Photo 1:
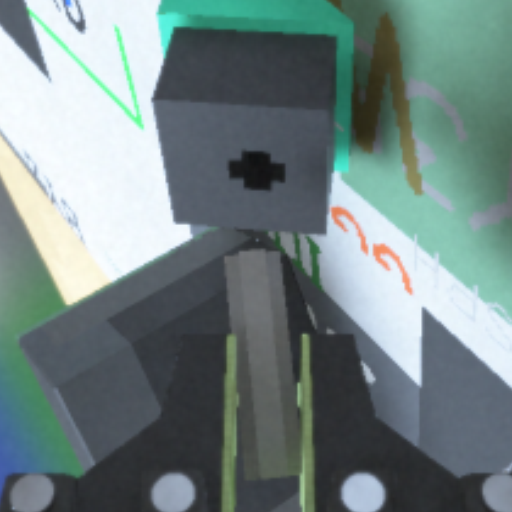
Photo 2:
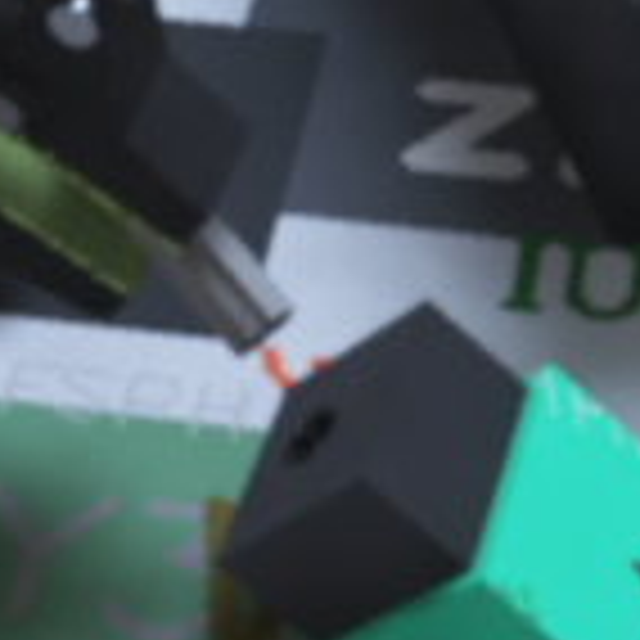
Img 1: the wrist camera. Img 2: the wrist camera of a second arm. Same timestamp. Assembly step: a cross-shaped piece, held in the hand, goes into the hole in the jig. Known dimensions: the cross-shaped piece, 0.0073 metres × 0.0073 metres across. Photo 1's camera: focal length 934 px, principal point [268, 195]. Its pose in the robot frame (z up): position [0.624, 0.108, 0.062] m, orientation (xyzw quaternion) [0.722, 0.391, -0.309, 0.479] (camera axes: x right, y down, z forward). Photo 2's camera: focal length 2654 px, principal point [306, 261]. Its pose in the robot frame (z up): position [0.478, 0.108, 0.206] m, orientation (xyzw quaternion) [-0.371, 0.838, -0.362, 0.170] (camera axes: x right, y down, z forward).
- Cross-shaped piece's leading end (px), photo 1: [252, 256]
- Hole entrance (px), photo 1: [256, 171]
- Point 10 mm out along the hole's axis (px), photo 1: [245, 229]
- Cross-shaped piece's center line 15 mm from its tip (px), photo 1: [263, 369]
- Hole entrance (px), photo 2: [308, 438]
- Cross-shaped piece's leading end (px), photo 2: [266, 333]
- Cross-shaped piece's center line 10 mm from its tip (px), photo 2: [201, 257]
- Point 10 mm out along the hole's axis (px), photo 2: [233, 376]
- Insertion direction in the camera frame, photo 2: [0.72, 0.62, 0.30]
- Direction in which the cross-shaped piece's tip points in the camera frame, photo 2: [0.65, 0.74, -0.17]
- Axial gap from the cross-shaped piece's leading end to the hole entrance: 8.4 mm
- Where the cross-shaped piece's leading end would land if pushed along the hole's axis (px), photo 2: [328, 385]
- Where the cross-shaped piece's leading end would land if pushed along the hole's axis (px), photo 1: [260, 208]

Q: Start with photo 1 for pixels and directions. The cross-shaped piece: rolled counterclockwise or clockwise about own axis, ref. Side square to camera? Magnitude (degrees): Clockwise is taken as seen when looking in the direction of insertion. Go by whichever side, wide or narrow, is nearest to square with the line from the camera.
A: 0°

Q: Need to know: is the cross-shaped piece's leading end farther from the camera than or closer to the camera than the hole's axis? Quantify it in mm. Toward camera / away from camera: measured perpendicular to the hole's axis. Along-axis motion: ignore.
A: 7.5 mm farther

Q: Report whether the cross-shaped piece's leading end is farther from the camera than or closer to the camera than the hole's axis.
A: Farther

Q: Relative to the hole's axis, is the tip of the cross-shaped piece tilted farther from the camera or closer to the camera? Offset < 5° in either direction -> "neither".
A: Closer

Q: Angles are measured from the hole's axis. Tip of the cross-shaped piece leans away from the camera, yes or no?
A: No

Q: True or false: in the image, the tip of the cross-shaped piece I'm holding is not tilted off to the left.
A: False

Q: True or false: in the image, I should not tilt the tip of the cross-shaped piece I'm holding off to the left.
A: True

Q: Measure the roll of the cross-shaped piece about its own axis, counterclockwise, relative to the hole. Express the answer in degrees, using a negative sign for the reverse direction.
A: -2
